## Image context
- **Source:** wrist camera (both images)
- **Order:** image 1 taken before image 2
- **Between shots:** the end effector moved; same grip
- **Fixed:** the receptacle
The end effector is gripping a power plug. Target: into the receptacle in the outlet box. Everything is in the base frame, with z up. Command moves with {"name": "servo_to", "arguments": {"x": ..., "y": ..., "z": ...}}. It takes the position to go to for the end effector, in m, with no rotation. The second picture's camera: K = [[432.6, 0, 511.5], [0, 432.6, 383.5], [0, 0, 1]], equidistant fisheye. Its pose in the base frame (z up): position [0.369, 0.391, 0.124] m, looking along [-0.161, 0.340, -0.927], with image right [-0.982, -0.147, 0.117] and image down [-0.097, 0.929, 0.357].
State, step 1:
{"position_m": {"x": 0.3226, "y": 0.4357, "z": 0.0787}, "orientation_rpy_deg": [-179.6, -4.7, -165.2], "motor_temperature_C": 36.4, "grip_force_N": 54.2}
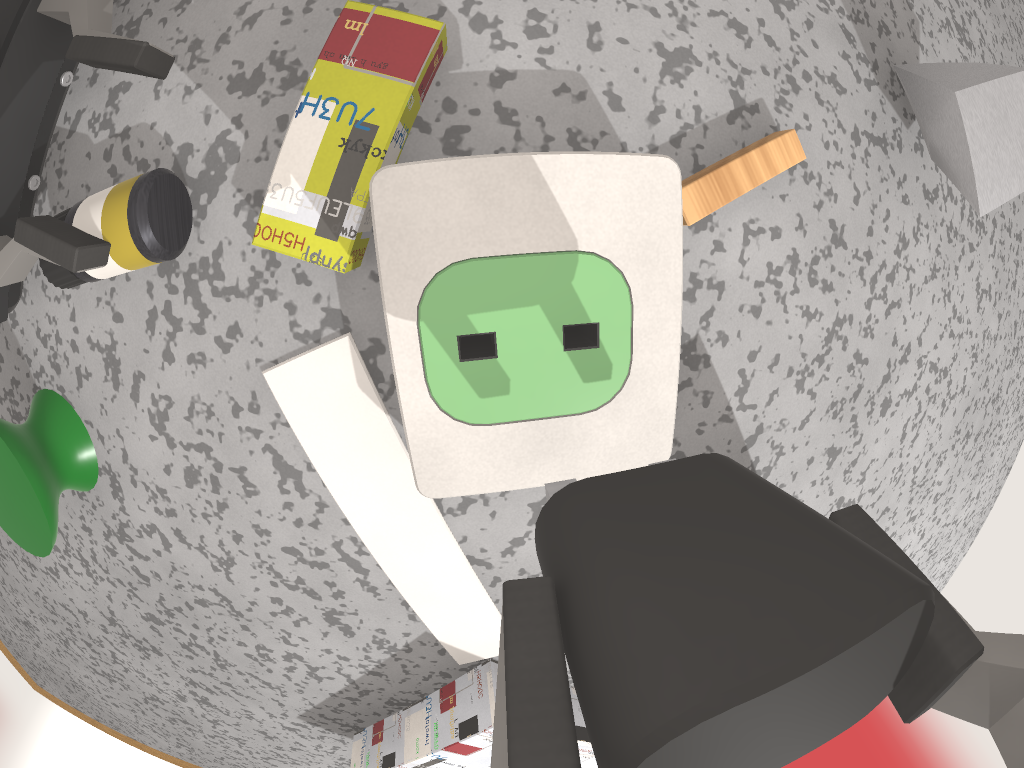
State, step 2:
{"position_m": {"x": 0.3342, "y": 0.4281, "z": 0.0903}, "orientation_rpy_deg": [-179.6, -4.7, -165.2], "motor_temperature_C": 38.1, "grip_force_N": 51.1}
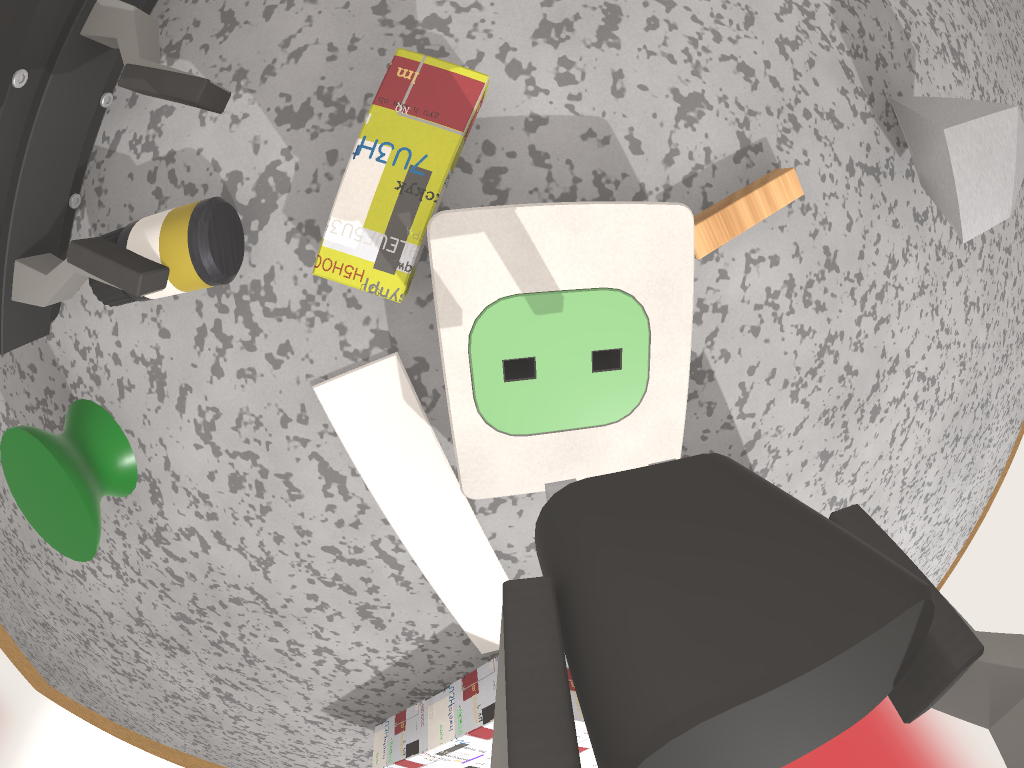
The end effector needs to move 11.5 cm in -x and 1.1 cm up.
{"name": "servo_to", "arguments": {"x": 0.2192, "y": 0.4281, "z": 0.1013}}
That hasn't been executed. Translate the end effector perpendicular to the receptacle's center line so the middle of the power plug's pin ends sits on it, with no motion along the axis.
{"name": "servo_to", "arguments": {"x": 0.3412, "y": 0.4133, "z": 0.0903}}
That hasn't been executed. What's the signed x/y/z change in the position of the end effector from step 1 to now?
{"x": 0.0116, "y": -0.0076, "z": 0.0116}
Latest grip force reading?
51.1 N
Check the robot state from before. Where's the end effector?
{"x": 0.3342, "y": 0.4281, "z": 0.0903}
